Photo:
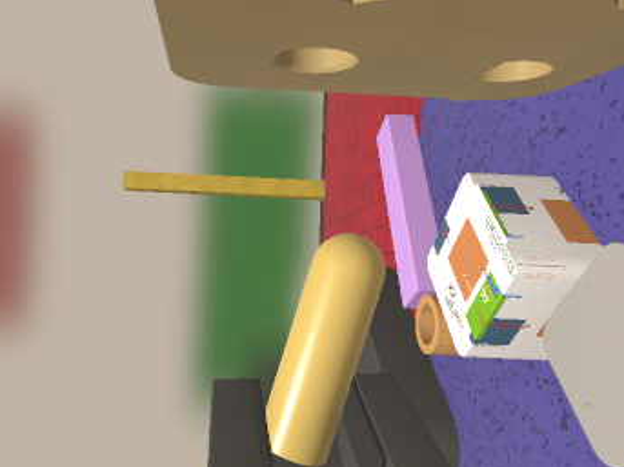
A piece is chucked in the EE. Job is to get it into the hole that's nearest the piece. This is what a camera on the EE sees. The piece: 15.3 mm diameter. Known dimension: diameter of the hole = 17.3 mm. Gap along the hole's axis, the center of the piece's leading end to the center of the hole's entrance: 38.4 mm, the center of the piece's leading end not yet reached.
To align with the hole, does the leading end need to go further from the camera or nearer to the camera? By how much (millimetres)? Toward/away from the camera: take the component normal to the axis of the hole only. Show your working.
Leading end at [358, 235], hole at [314, 61]
Gap along the axis ≈ 38.4 mm
Pushed straight in, it lands at [369, 52]
Its miss has a component of 7.9 px nearer to the camera
Scale that way ≈ 1.39 px/mm
Offset = 7.9 / 1.39 = 5.7 mm
Answer: 5.7 mm further

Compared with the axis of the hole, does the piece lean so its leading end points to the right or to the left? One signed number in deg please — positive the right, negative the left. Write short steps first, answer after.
Leading end at [358, 235]
30 mm back along its center line: [316, 369]
If it were straight, that would be at [350, 375]
The difference has a component of 34.7 px to the left
At about 4.8 px/mm, that's 34.7 / 4.8 = 7.2 mm
Its rear end leans asin(7.2 / 30) = 14° that way, so its leading end points to the right
Answer: 14

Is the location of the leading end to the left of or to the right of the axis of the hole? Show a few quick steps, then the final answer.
Leading end at [358, 235], hole at [314, 61]
Gap along the axis ≈ 38.4 mm
Pushed straight in, it lands at [369, 52]
Its miss has a component of 54.6 px to the right
Scale that way ≈ 4.72 px/mm
Offset = 54.6 / 4.72 = 11.6 mm
Answer: right

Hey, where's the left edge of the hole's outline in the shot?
[275, 61]

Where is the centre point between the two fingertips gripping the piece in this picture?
[302, 400]

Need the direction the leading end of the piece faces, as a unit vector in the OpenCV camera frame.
[0.29, -0.96, -0.04]

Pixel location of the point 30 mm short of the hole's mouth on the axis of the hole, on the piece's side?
[306, 195]
